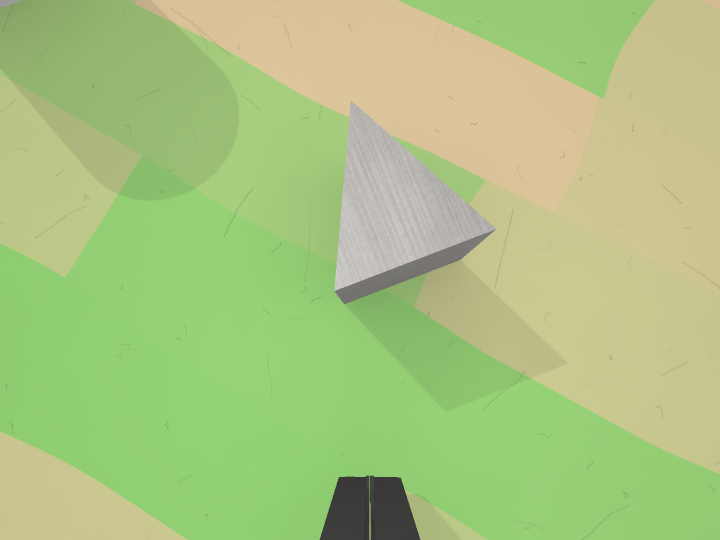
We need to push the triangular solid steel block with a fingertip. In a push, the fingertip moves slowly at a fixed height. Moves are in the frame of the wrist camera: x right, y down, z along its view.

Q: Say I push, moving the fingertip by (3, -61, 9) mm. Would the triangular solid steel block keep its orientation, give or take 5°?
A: No
